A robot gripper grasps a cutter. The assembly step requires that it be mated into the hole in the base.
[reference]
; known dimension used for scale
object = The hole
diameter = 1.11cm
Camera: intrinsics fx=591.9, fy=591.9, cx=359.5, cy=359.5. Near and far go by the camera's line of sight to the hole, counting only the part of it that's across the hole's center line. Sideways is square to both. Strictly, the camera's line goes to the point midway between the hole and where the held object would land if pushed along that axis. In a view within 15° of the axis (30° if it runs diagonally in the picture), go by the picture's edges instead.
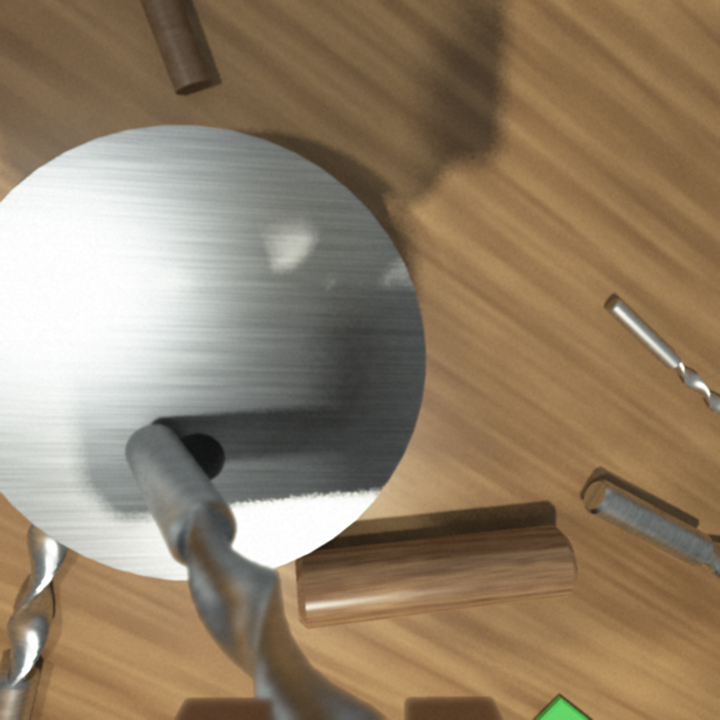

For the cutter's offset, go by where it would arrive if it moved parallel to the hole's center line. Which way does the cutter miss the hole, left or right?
left
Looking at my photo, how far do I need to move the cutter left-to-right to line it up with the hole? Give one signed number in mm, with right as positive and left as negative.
+9.3 mm
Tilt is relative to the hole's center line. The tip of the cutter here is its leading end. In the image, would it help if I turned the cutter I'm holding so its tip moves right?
Yes
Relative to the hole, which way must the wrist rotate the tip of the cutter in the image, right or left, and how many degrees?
Right, 19.9 degrees
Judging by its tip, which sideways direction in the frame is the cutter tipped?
Left
